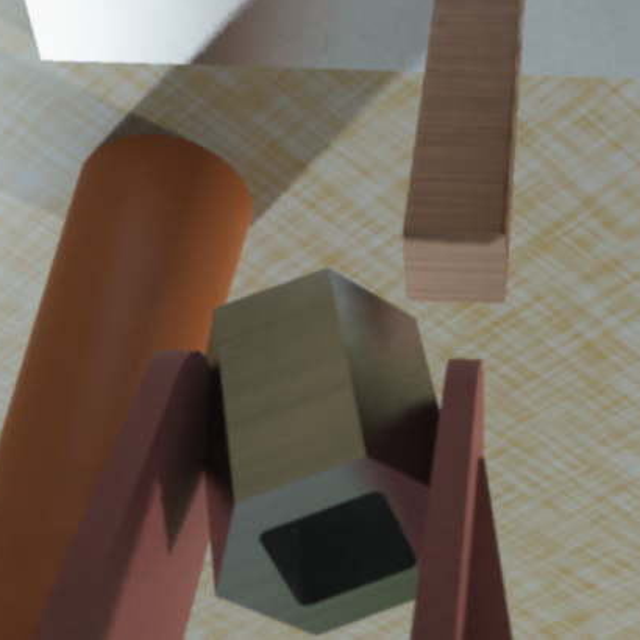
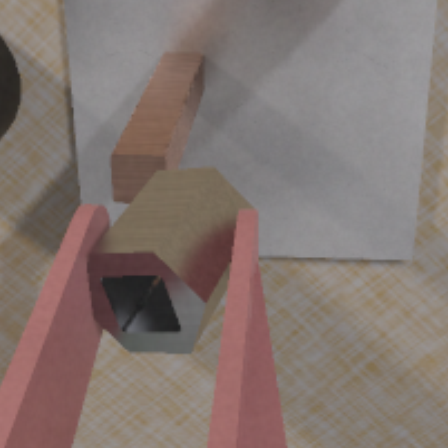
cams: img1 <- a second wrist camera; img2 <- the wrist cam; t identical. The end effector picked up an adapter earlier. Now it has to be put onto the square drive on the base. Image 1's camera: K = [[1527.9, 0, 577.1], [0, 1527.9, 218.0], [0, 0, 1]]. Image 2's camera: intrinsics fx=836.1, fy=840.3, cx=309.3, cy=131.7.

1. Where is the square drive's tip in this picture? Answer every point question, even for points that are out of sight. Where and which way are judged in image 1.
(454, 267)
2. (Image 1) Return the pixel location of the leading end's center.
(306, 354)
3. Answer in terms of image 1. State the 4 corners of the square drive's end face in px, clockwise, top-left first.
(401, 229), (505, 233), (505, 303), (406, 300)
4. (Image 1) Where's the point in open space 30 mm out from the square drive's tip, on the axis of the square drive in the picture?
(428, 538)
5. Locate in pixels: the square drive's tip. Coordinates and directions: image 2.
(138, 179)
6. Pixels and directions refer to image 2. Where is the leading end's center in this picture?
(201, 214)
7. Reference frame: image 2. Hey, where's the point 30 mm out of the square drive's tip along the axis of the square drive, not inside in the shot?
(98, 275)
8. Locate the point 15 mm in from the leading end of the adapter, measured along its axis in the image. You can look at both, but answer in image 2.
(163, 271)
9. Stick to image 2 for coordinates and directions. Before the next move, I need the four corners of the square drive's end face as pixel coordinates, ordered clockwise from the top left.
(109, 153), (165, 155), (167, 204), (113, 202)
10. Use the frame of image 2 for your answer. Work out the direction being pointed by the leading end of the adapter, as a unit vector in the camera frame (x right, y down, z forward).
[0.26, -0.47, 0.84]
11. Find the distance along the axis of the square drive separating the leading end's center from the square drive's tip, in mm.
11 mm
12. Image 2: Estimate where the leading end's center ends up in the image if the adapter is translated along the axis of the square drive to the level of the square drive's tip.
(209, 182)
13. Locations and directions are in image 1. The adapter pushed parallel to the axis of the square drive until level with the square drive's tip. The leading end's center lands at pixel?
(323, 262)
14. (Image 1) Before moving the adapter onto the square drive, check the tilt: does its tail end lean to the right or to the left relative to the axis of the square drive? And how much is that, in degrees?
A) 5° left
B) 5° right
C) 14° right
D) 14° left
C
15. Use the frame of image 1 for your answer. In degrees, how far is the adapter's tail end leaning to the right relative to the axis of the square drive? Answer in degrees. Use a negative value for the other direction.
14
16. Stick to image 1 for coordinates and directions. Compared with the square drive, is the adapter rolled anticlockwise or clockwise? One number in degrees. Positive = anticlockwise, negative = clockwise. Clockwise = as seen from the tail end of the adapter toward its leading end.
15
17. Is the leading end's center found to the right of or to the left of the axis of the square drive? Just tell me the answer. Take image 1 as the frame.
left
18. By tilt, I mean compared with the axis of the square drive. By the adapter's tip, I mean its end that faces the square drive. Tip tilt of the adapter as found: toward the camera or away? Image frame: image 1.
As found, the tip is tilted 9° away from the camera.
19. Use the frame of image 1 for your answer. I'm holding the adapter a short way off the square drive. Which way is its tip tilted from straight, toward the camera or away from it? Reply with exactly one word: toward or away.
away
